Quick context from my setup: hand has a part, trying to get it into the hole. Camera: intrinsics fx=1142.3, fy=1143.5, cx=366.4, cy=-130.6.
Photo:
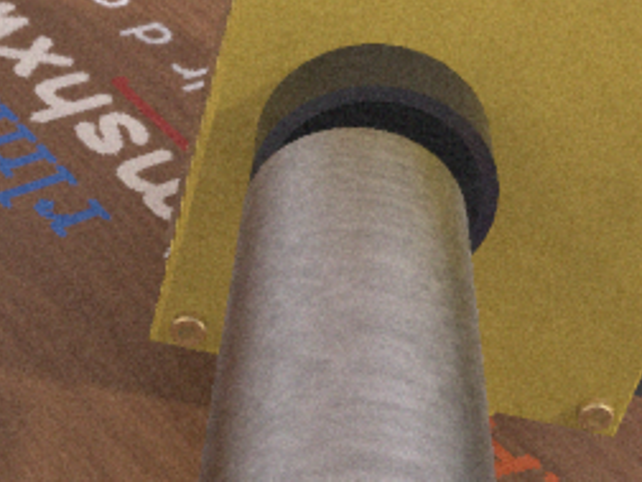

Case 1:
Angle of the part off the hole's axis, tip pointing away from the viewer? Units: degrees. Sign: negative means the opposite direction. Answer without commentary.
-2
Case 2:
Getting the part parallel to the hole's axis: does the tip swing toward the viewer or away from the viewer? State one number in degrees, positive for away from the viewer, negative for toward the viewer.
+2
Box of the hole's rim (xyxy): [265, 101, 481, 281]
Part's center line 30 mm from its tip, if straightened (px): (351, 412)
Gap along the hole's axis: 10.4 mm
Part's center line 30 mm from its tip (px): (349, 419)
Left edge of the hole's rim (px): (265, 194)
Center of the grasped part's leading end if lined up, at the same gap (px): (374, 245)
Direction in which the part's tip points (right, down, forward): [0.01, -0.38, 0.92]
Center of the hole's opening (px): (373, 194)
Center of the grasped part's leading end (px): (354, 221)
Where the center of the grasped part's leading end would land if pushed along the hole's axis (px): (354, 172)
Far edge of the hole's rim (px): (373, 282)
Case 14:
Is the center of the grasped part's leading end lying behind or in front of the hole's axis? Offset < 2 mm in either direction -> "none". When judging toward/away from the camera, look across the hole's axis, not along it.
In front
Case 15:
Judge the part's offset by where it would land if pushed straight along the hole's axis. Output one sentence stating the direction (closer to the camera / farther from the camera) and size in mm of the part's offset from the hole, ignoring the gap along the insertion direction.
The part is 3.6 mm closer to the camera.
